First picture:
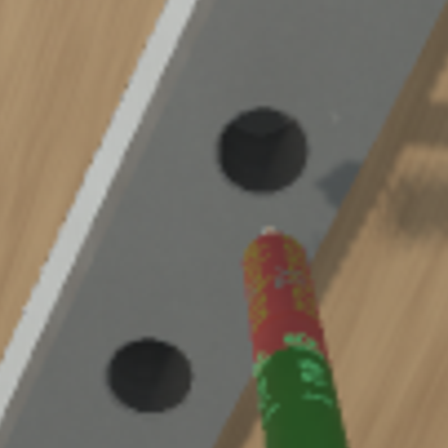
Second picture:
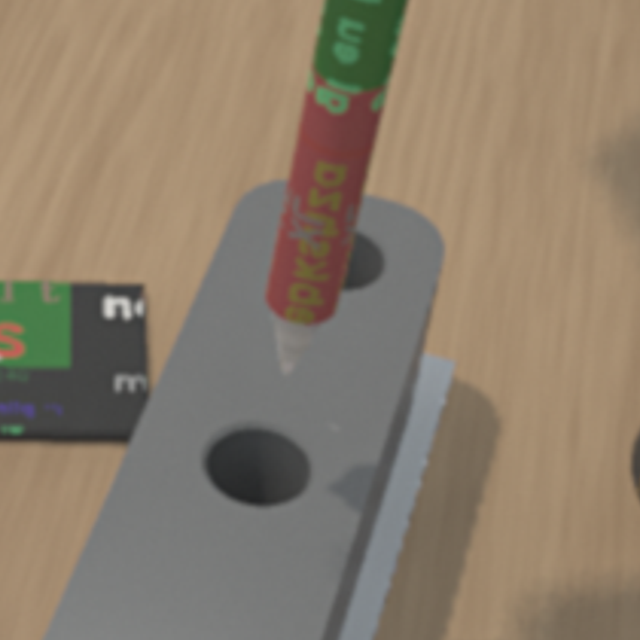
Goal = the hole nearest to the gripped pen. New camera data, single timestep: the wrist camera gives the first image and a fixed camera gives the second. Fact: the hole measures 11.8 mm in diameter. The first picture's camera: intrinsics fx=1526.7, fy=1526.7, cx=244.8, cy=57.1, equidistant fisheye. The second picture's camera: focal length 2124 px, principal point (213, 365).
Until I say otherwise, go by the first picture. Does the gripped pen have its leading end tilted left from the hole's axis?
yes
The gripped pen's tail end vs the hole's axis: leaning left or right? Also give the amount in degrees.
3° right
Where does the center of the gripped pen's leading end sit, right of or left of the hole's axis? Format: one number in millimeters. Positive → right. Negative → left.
0.3
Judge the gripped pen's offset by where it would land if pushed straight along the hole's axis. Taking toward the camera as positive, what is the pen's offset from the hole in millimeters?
-3.4 mm
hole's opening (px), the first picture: (263, 153)
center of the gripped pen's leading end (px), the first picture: (268, 228)
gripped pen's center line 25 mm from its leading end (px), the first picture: (284, 317)
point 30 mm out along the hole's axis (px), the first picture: (267, 242)
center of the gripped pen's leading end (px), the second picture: (285, 372)
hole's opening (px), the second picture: (259, 463)
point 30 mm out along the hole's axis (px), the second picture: (288, 263)
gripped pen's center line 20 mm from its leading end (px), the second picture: (317, 227)
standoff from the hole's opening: 17.7 mm
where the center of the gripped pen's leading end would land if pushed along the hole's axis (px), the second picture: (268, 486)
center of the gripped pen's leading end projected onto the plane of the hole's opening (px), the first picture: (266, 177)
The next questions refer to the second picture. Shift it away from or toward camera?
Away
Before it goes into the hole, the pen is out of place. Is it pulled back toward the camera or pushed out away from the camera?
Pulled back
